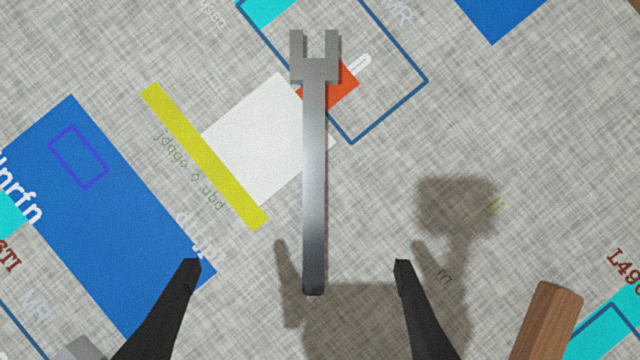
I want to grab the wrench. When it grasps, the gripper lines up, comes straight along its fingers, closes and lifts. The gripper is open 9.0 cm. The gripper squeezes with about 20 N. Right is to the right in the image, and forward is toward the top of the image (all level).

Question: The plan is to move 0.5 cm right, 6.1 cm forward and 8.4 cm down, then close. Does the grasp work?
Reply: Yes.

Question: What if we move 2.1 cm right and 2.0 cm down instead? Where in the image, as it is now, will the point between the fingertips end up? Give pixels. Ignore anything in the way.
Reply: [338, 254]

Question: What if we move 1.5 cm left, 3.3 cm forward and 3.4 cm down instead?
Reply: [275, 190]

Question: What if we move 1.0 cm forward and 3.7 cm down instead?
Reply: [301, 231]

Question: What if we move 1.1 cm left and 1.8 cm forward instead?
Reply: [272, 224]

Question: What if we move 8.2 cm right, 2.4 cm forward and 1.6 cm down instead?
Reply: [459, 209]

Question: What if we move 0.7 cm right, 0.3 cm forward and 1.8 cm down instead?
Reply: [312, 249]

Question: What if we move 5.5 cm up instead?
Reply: [284, 312]

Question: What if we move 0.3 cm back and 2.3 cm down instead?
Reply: [300, 258]
